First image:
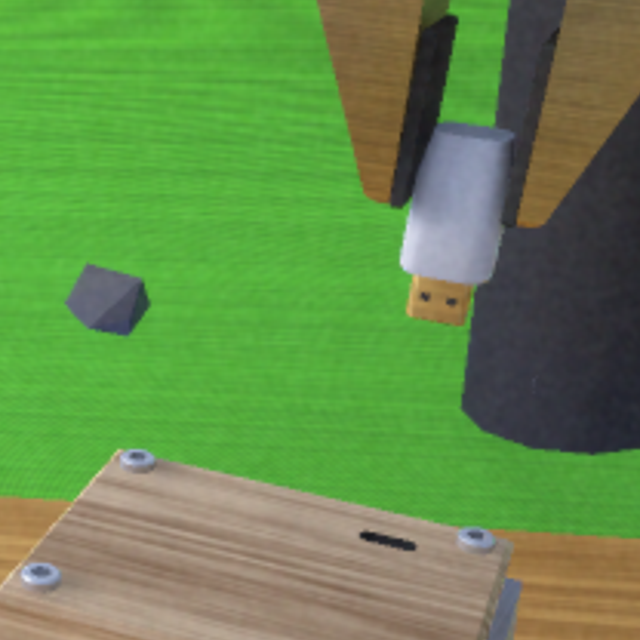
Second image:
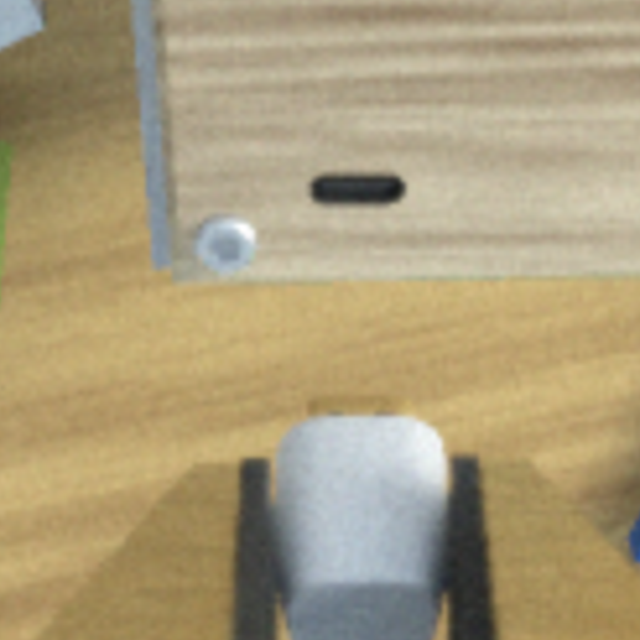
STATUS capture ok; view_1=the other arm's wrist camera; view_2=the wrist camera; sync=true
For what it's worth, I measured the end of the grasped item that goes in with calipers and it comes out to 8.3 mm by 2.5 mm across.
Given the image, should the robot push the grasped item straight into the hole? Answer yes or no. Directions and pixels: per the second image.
Yes. It's lined up and straight, so guide it straight in.
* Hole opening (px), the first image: (388, 541)
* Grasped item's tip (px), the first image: (435, 319)
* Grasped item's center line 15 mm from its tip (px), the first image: (457, 213)
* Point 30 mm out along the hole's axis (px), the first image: (426, 358)
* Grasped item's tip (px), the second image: (359, 407)
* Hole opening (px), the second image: (357, 189)
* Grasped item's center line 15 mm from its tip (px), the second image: (360, 525)
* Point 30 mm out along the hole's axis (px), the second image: (359, 367)
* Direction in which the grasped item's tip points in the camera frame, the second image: [0.01, -0.56, 0.83]
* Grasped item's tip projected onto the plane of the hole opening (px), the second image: (357, 189)
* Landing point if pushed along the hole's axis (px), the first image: (388, 541)
